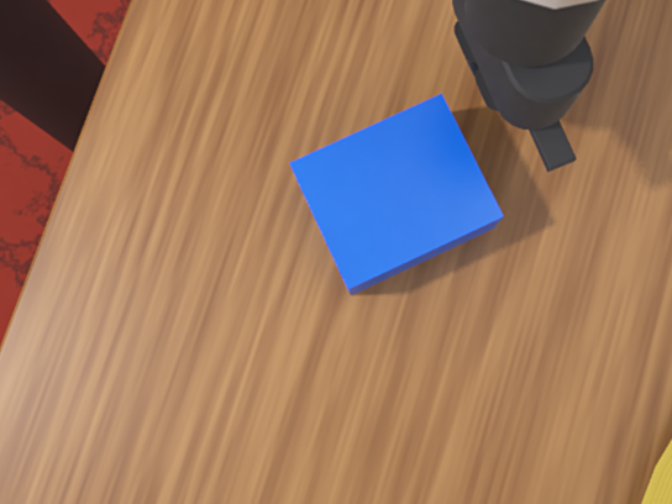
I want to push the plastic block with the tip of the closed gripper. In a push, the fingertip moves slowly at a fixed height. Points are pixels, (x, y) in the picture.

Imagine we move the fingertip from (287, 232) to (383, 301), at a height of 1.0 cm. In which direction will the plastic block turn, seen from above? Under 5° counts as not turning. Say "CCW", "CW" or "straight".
CCW
